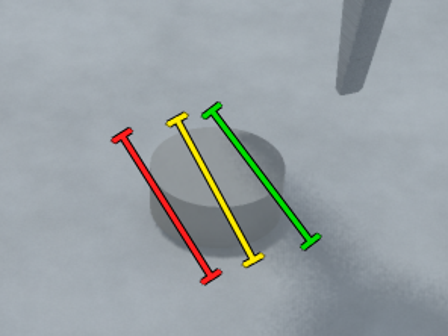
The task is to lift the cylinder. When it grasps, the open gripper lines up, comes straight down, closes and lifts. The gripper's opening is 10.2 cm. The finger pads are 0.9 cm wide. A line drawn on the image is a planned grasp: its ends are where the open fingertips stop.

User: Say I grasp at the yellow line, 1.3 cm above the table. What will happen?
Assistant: It's held firmly, and lifts cleanly.
